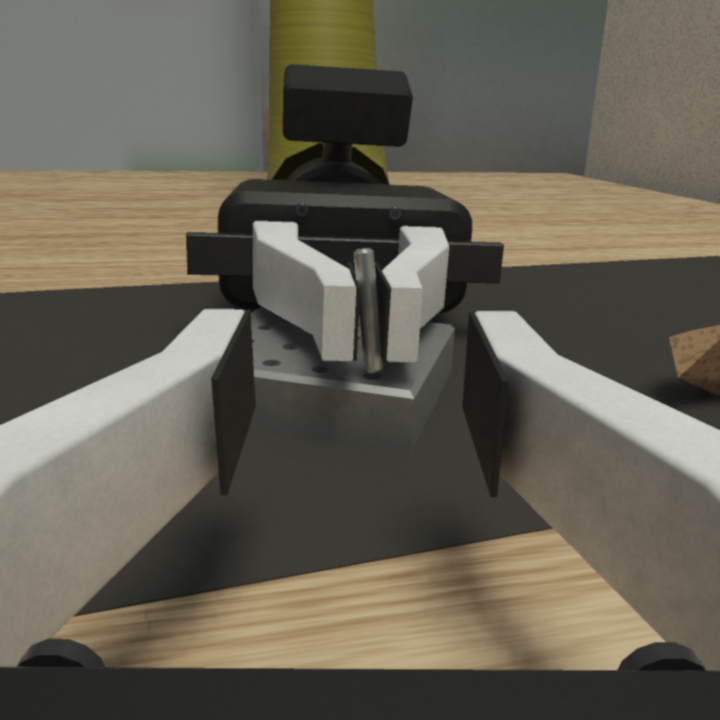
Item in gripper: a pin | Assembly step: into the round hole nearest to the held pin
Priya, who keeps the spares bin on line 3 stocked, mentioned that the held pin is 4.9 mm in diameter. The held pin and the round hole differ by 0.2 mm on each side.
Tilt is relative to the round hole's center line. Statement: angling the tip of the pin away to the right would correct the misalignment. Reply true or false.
false
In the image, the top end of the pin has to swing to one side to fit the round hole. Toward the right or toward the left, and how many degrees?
Toward the right, 7°
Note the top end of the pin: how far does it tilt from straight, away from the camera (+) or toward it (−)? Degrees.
7°
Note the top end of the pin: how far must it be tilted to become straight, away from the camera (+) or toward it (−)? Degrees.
-7°
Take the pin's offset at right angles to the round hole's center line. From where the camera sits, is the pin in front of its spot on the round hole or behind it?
in front
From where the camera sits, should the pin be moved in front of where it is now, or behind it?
behind
